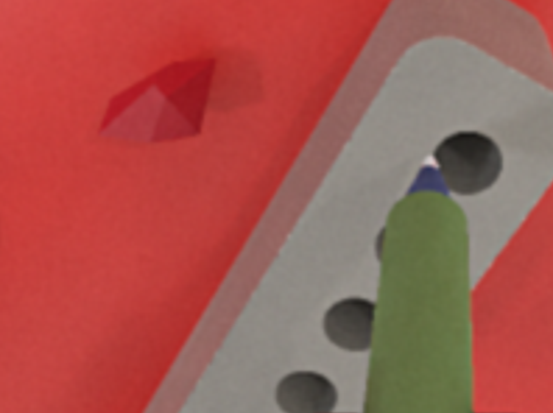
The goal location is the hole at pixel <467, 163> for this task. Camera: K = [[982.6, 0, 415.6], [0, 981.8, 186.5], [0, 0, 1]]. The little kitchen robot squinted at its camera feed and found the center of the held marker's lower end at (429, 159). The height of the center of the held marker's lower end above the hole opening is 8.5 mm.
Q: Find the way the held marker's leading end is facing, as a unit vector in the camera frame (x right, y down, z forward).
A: [0.03, -0.45, 0.89]
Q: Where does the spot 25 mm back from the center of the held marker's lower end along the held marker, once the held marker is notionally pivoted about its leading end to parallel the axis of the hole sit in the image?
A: (431, 226)
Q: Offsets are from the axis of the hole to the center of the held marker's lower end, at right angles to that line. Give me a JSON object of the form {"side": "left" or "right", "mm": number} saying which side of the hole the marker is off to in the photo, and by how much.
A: {"side": "left", "mm": 7}
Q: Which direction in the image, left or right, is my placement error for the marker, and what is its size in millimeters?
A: Left, 7 mm
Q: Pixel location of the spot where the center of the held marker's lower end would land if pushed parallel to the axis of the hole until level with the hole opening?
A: (429, 139)
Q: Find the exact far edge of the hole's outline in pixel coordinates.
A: (468, 195)
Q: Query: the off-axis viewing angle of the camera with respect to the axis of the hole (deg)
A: 26
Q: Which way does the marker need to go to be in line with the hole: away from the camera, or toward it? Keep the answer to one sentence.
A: It needs to go away from the camera.
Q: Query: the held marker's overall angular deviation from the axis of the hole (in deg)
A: 2
